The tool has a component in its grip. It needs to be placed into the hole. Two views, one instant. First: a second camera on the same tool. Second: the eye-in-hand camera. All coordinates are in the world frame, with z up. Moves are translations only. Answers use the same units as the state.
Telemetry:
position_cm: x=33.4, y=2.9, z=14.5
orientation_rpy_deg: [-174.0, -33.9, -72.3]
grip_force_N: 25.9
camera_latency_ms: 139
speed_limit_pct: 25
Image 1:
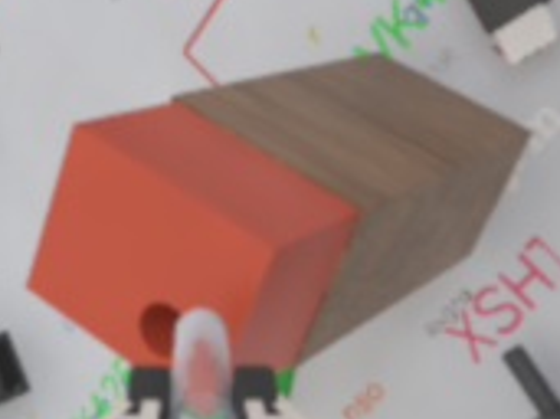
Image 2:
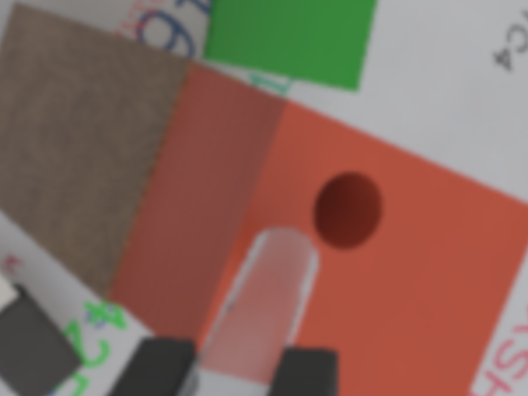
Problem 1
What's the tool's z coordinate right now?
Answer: 14.5
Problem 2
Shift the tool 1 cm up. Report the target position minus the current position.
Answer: x=0.0, y=0.0, z=1.0
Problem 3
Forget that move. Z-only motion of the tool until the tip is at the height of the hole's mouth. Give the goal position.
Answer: x=33.4, y=2.9, z=13.8
